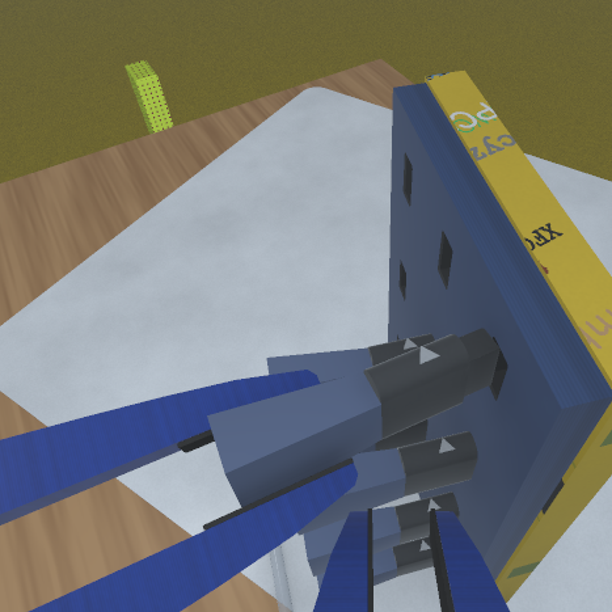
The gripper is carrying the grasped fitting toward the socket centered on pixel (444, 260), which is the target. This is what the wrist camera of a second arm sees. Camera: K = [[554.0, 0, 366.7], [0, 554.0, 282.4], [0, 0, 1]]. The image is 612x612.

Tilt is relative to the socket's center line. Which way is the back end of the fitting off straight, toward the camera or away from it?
Toward the camera, by 7°.
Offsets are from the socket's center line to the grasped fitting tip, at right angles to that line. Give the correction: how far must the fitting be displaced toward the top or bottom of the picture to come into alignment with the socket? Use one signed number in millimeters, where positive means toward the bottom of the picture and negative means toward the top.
-21 mm
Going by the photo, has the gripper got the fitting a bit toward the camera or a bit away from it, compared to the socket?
A bit toward the camera, 17 mm.
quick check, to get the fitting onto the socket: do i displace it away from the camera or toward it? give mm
away from the camera, 17 mm
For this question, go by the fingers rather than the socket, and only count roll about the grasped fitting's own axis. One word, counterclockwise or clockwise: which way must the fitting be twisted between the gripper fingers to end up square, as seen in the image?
clockwise
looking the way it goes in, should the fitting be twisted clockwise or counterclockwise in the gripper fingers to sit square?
clockwise
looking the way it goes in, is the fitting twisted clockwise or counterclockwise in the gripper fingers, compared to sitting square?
counterclockwise
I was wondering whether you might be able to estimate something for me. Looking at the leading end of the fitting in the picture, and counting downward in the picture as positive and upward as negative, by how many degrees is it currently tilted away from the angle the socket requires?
-9°
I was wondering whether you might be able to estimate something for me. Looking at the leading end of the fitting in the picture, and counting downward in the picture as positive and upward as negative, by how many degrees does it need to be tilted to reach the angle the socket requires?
+9°
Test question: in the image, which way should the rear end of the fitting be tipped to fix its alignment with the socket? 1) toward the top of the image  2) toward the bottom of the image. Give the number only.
1
